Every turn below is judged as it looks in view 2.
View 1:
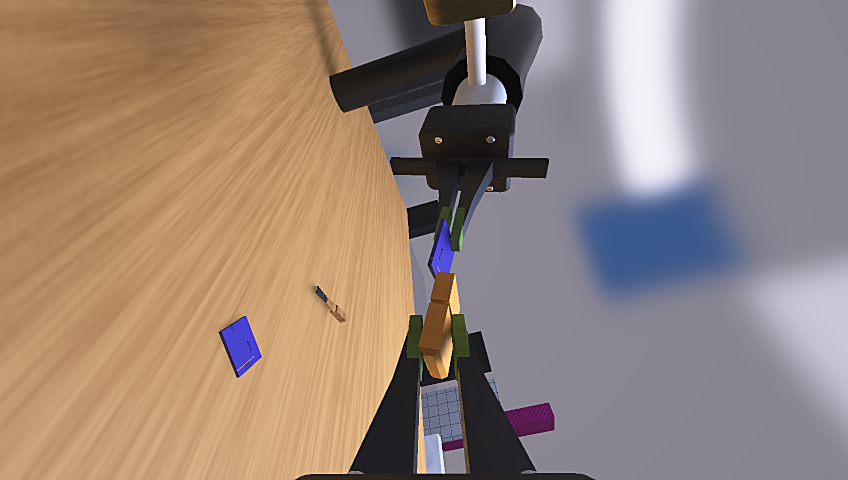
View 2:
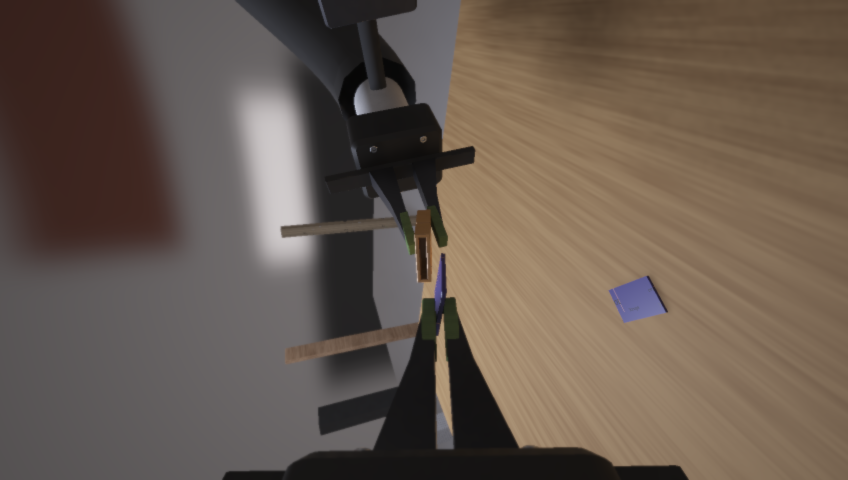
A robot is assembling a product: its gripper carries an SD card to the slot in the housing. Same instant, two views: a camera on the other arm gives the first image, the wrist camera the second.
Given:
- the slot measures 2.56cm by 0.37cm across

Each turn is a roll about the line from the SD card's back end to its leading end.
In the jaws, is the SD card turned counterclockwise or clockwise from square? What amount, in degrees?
10° clockwise

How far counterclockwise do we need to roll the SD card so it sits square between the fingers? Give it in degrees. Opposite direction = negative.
+10

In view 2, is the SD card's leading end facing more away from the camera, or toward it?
Away
